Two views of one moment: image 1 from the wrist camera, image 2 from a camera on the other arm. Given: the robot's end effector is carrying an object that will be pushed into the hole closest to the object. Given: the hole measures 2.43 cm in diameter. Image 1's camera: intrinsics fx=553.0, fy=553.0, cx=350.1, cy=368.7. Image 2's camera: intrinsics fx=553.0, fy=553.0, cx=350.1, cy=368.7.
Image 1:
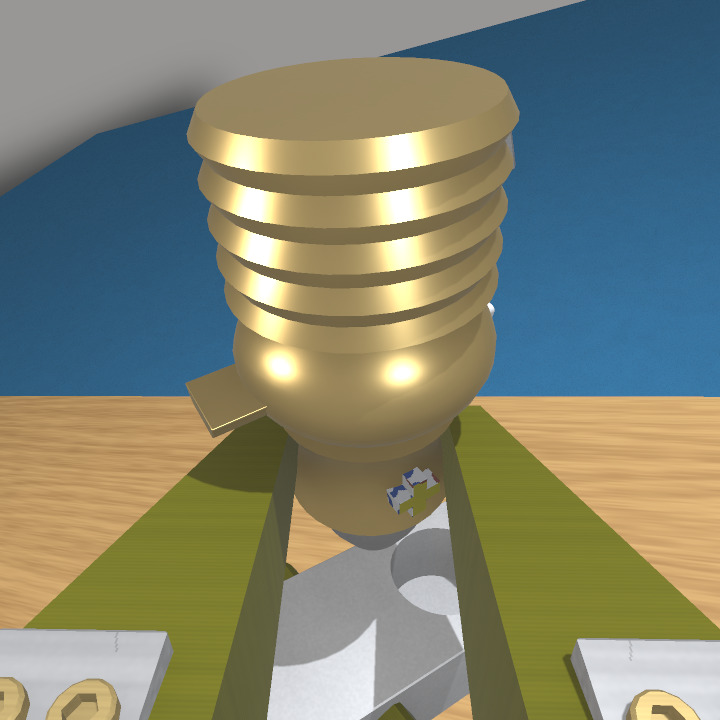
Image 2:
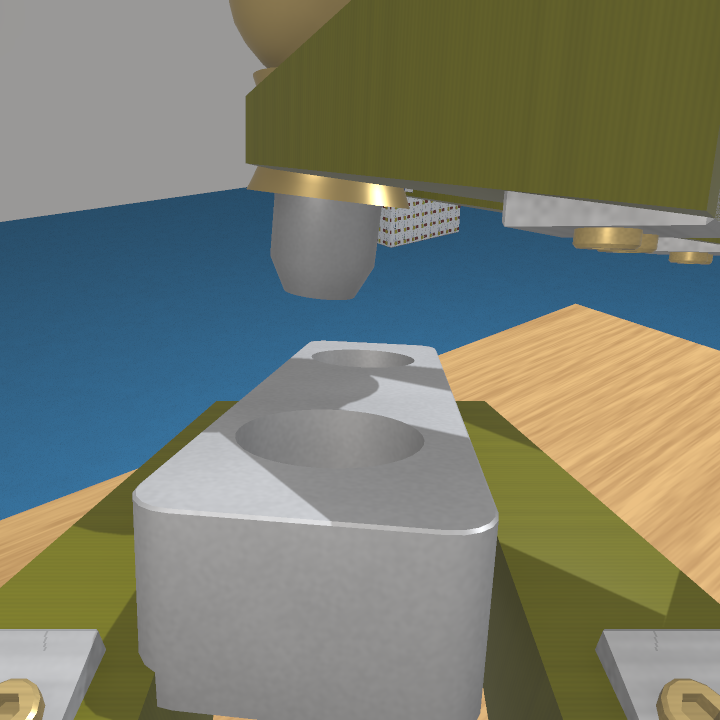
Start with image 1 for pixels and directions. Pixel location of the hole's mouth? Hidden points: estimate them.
(441, 568)
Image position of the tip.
(373, 521)
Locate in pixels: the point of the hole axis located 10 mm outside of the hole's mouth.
(445, 539)
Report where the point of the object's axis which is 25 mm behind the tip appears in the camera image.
(369, 444)
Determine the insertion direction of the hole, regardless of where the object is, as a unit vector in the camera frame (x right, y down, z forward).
[0.02, 0.84, 0.54]
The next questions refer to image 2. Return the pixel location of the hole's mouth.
(363, 357)
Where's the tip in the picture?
(319, 292)
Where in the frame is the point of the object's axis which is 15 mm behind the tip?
(326, 218)
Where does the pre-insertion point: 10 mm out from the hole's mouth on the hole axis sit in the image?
(364, 315)
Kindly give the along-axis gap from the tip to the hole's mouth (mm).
15.5
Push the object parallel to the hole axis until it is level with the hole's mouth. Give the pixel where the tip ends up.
(317, 366)
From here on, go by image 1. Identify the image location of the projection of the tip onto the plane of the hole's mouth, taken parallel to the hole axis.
(373, 566)
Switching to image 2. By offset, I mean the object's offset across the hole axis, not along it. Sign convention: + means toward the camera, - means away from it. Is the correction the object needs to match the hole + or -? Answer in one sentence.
The correction is -.
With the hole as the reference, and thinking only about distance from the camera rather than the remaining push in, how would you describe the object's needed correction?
Further from the camera
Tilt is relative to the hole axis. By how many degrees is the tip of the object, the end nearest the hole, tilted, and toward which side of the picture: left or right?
4° to the left
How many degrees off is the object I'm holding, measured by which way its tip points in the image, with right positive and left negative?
-4°
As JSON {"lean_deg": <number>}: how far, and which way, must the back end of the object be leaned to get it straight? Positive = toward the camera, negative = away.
{"lean_deg": -6}
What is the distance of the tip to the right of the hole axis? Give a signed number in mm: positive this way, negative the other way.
-10.2
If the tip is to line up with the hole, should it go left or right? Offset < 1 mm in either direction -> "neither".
right
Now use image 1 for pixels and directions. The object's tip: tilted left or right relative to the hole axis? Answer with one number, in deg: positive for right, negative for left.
1
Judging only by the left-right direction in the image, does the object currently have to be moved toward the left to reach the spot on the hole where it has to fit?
No
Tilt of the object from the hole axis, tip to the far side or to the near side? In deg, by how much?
8° to the far side
